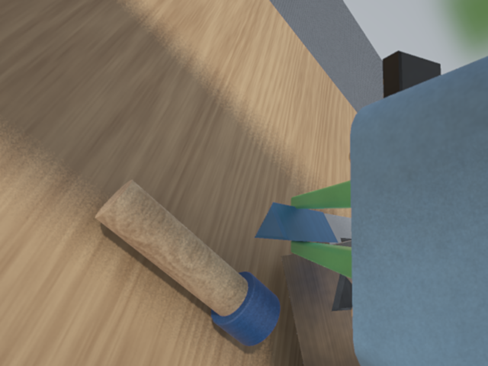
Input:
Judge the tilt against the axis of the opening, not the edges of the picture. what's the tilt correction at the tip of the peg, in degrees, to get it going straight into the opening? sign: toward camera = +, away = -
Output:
+5°
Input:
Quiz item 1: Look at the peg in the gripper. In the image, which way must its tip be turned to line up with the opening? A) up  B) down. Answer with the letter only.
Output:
A
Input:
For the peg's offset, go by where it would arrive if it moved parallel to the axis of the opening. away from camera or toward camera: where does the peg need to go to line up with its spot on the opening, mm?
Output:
toward camera, 3.1 mm
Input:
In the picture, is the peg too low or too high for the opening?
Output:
It's too high in the picture.
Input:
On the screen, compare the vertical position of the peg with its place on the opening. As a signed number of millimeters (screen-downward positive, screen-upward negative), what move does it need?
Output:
+29.4 mm
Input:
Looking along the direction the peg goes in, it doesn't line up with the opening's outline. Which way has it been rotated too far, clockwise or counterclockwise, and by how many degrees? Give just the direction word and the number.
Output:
clockwise 16
